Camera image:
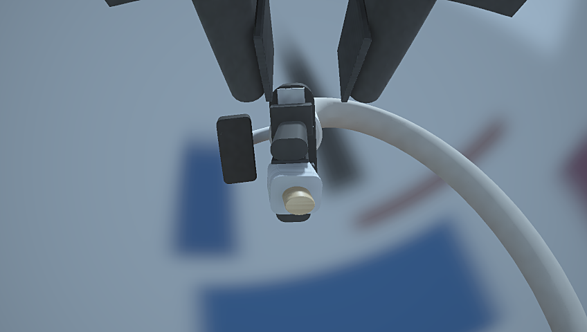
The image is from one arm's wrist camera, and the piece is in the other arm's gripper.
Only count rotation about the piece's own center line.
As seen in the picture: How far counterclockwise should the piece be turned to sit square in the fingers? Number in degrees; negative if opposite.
6
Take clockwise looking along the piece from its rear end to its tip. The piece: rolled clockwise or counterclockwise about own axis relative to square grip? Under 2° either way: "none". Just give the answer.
Counterclockwise
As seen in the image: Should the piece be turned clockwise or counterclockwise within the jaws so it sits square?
Counterclockwise
